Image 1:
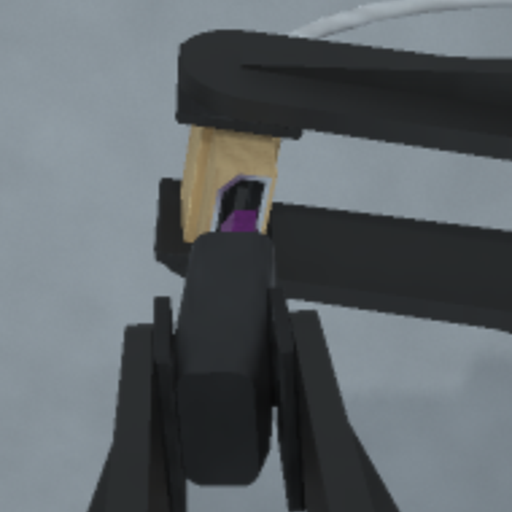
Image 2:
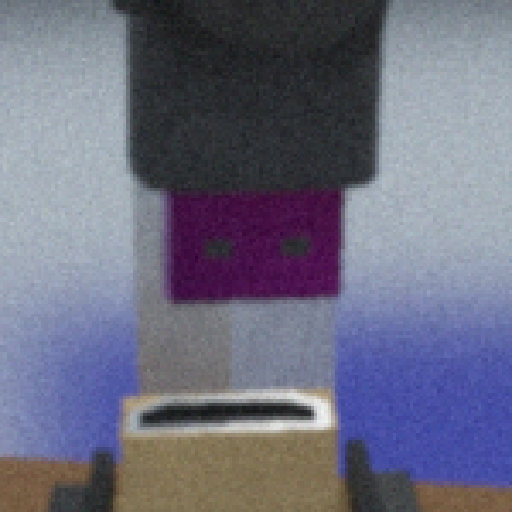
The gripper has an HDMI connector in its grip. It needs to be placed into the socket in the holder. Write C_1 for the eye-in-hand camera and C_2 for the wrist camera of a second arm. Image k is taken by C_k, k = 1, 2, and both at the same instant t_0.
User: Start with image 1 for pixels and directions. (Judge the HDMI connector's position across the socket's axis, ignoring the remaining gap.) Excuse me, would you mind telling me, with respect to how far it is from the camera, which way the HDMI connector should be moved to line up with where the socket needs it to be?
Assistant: Farther from the camera

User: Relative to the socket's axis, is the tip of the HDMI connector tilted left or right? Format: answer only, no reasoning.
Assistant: right

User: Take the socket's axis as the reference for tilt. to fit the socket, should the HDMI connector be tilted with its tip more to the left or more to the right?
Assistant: left

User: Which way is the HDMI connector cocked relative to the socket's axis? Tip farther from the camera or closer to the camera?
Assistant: farther

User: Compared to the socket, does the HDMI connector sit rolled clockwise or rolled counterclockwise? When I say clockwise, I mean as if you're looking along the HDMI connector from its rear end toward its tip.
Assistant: counterclockwise

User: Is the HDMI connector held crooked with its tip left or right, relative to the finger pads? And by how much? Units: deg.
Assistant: 7° right
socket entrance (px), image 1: [236, 226]
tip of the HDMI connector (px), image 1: [242, 257]
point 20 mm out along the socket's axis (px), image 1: [245, 319]
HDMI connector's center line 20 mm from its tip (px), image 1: [229, 347]
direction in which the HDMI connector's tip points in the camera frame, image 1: [0.07, -0.61, 0.79]
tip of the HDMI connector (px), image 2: [249, 296]
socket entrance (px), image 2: [227, 412]
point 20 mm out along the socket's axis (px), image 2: [218, 173]
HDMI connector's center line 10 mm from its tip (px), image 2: [251, 168]
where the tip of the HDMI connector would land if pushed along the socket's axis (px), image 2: [252, 411]
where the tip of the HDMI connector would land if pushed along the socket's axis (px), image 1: [237, 213]
